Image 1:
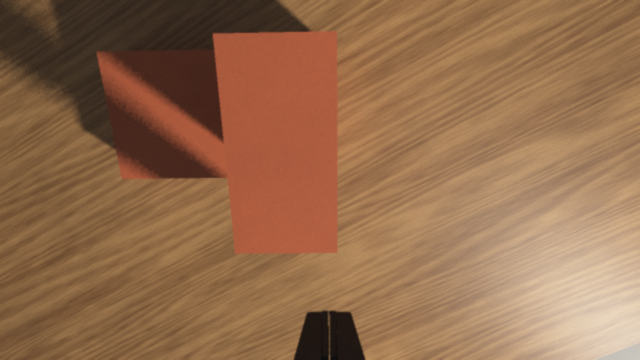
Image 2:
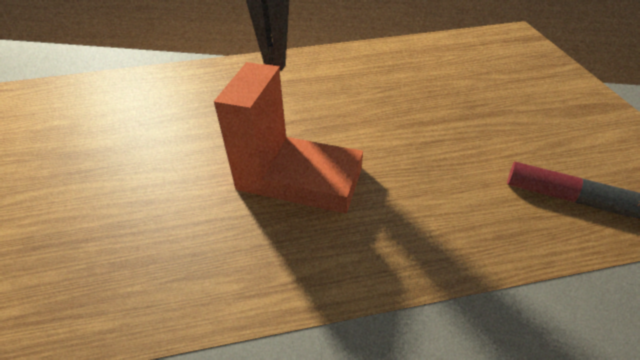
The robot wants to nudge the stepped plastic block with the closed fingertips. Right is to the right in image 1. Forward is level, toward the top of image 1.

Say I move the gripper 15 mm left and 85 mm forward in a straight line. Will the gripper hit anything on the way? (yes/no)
yes
